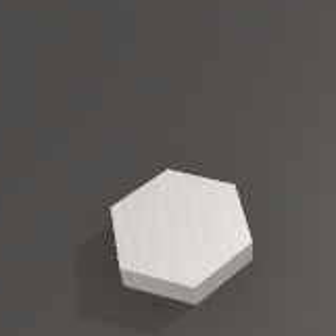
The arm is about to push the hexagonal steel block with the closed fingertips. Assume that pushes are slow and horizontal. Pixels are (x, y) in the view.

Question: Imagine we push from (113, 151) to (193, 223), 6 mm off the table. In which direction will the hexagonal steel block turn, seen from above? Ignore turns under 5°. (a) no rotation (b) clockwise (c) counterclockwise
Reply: b
